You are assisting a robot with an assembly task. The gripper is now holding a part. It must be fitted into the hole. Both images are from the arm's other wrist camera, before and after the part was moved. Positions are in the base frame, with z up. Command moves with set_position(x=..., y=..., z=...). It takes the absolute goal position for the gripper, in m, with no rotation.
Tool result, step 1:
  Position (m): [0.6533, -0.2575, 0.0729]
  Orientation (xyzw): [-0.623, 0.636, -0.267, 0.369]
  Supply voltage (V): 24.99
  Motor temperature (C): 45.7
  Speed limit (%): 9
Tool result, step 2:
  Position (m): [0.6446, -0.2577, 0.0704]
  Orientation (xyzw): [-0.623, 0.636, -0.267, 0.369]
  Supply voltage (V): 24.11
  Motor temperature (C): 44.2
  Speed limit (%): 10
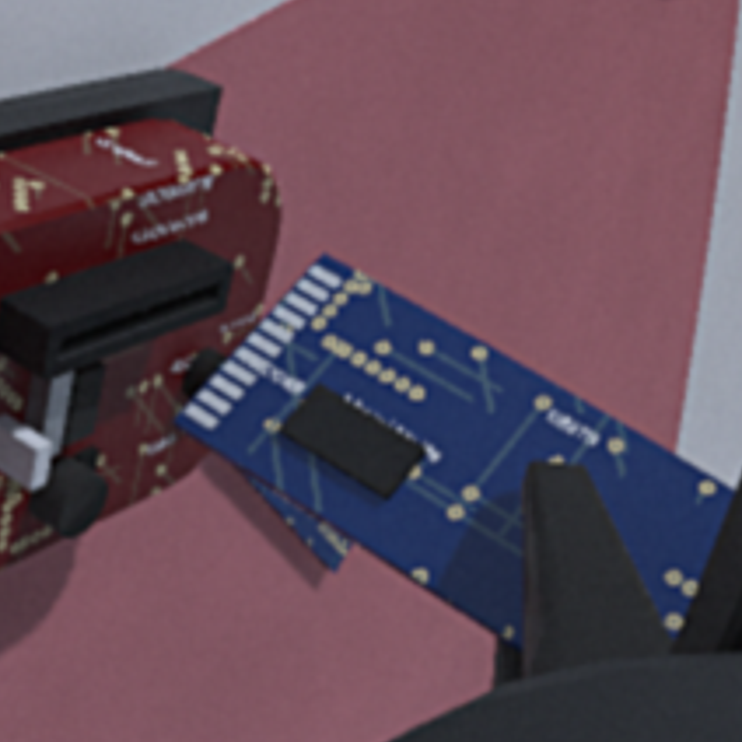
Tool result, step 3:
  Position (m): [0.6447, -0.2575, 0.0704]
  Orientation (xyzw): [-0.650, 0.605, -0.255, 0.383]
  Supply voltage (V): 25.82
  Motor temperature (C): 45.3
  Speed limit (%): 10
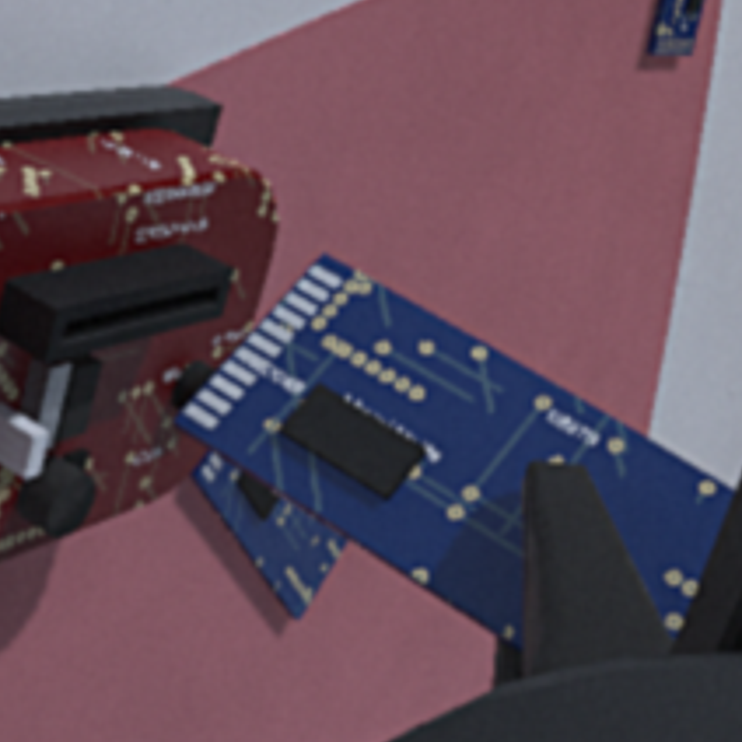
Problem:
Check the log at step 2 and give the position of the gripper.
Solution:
[0.6446, -0.2577, 0.0704]
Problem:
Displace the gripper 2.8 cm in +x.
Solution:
set_position(x=0.6727, y=-0.2575, z=0.0704)
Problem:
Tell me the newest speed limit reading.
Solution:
10%
